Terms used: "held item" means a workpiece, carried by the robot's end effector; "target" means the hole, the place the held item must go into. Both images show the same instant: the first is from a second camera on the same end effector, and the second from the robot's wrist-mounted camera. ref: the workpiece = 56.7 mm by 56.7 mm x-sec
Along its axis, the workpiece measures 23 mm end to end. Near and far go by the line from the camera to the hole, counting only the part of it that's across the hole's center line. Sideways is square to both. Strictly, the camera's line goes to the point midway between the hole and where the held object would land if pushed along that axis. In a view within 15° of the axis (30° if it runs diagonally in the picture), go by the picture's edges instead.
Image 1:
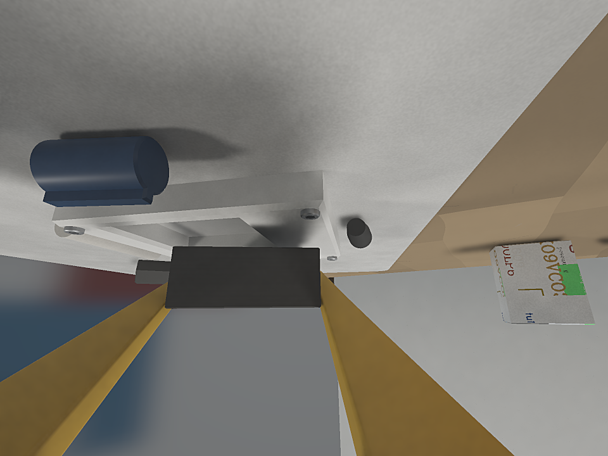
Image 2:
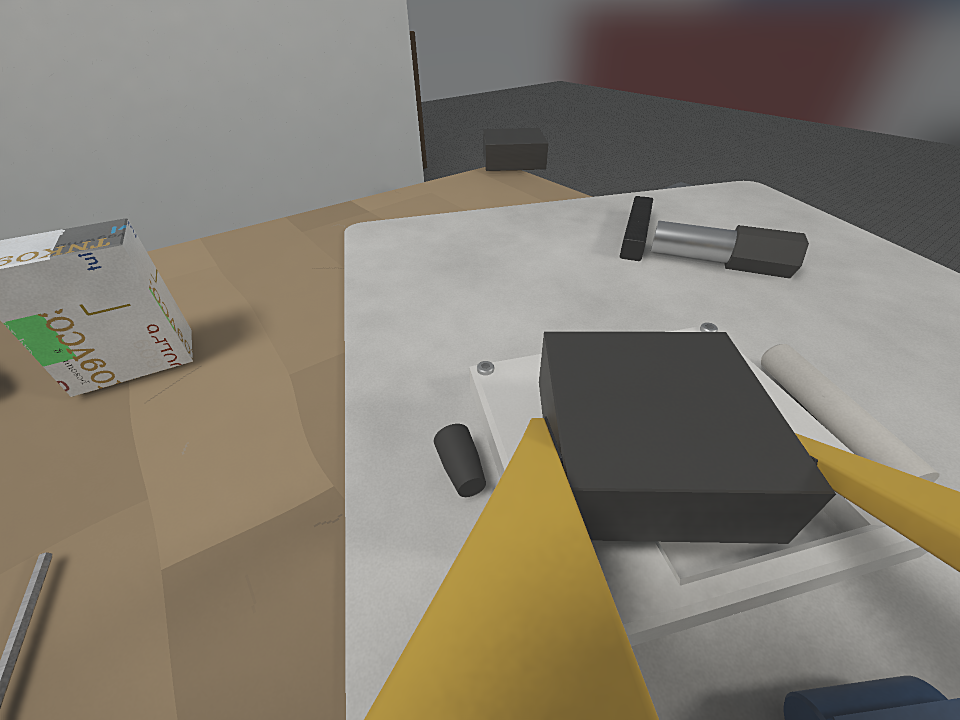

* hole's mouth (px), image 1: [205, 241]
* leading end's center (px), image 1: [254, 259]
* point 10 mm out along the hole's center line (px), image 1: [203, 260]
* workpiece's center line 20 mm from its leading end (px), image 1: [252, 301]
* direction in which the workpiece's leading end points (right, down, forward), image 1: [-0.01, -0.96, 0.28]
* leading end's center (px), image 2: [641, 449]
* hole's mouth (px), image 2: [711, 456]
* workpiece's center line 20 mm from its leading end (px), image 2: [658, 403]
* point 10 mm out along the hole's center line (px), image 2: [722, 437]
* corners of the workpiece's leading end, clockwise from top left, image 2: [538, 383], [702, 384], [787, 544], [556, 540]
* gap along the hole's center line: 9.9 mm
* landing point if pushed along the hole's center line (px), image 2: [634, 469]
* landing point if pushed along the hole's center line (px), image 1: [255, 239]
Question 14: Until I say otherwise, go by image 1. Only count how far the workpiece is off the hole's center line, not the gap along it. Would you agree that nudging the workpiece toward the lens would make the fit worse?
Yes
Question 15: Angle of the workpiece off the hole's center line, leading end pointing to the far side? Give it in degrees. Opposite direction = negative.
0
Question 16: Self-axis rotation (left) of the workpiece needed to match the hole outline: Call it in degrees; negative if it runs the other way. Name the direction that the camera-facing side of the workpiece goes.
15
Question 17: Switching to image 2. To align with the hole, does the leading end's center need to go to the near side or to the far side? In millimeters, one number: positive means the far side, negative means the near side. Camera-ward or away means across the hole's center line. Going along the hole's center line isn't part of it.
18.8
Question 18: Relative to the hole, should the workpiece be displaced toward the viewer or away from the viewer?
Away from the viewer
